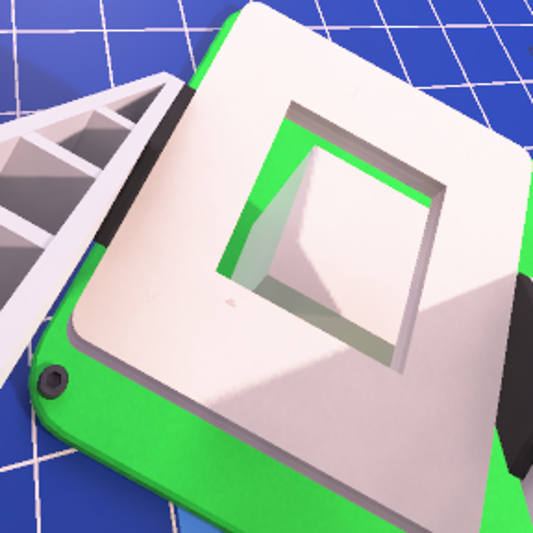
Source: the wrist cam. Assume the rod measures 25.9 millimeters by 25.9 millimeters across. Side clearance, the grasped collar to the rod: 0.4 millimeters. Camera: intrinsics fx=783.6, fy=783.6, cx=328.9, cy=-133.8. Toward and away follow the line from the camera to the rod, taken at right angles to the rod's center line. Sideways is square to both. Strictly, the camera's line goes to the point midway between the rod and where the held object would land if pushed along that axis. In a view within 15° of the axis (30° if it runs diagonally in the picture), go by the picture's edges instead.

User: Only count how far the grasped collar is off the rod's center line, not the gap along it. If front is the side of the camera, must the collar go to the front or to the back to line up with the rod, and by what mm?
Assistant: To the back, 18.1 mm.
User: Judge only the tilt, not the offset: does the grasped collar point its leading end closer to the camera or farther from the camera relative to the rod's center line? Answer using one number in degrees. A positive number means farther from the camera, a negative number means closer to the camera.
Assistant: 6
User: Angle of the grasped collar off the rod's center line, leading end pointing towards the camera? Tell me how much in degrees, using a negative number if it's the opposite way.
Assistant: -6
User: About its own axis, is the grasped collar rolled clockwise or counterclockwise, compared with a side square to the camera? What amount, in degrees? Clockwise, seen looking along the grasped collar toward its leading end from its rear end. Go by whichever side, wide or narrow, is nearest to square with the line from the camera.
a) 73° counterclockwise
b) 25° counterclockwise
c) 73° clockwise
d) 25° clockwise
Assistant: b
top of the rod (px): (358, 241)
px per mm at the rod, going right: 6.2
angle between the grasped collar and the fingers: 50°
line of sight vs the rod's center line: 36°
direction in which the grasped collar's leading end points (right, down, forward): [-0.36, 0.66, 0.66]
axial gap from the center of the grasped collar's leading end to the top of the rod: 20.1 mm
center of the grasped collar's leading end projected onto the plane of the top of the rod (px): (276, 294)
